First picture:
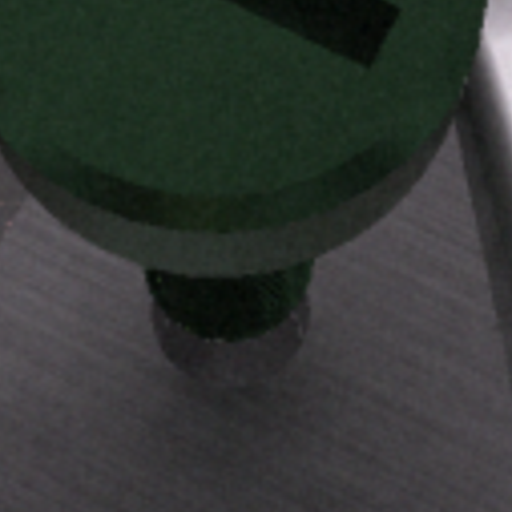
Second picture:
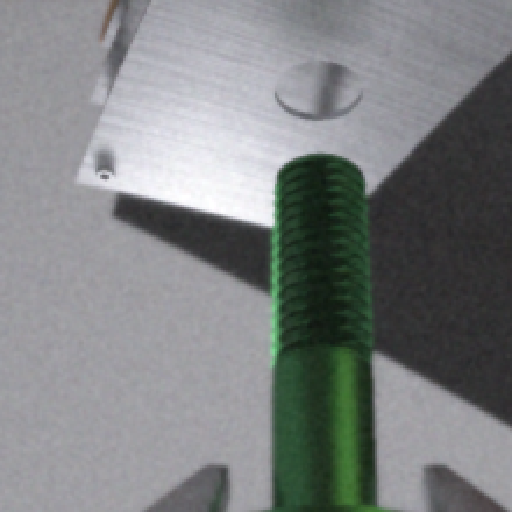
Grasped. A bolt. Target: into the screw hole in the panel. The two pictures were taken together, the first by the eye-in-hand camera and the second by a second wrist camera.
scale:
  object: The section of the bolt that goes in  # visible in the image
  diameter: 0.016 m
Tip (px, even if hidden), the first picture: [228, 261]
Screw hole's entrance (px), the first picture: [230, 308]
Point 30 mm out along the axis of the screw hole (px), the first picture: [226, 240]
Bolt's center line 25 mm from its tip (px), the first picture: [225, 191]
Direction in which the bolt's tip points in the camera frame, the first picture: [0.01, 0.32, 0.95]
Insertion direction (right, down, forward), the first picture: [0.02, 0.32, 0.95]
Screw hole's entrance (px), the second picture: [318, 91]
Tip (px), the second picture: [319, 179]
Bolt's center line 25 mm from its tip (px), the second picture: [321, 302]
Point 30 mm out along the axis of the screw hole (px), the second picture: [321, 218]
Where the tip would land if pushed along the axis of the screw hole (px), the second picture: [318, 91]
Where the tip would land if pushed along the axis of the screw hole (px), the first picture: [231, 308]
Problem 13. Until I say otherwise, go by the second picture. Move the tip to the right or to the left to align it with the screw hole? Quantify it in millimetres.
Right, 0.1 mm
